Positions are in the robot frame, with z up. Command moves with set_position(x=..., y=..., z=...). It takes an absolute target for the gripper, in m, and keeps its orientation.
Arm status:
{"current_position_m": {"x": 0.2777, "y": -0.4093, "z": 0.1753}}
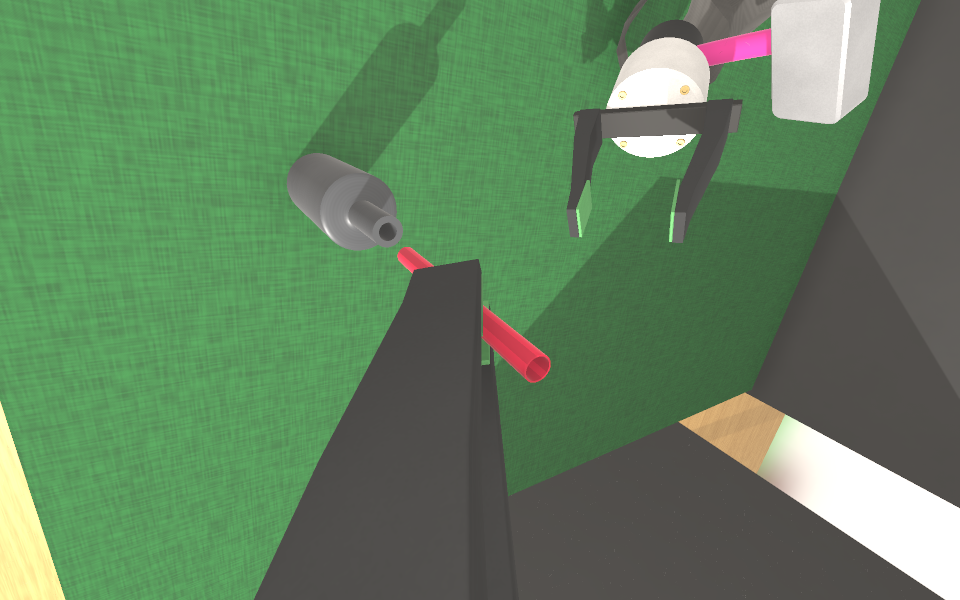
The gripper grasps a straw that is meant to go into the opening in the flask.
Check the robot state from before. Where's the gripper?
{"x": 0.2777, "y": -0.4093, "z": 0.1753}

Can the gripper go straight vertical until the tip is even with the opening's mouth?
set_position(x=0.2777, y=-0.4093, z=0.1489)
